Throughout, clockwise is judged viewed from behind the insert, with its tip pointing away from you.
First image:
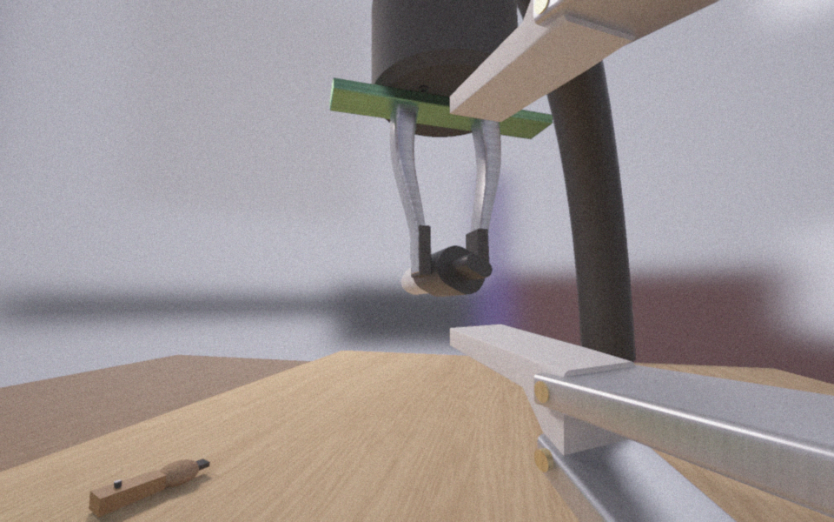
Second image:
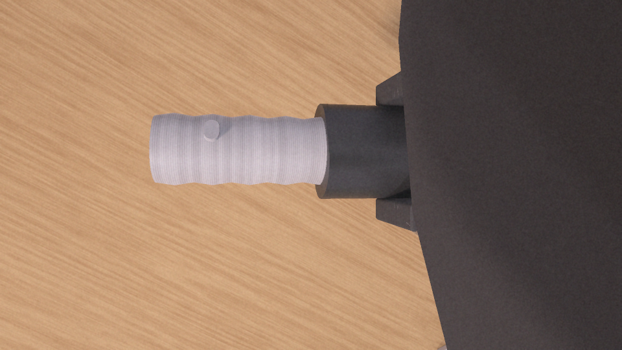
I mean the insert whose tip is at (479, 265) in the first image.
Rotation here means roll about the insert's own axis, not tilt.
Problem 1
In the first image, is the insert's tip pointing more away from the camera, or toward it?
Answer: Toward
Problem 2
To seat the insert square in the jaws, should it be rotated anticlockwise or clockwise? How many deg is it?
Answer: 28 degrees clockwise
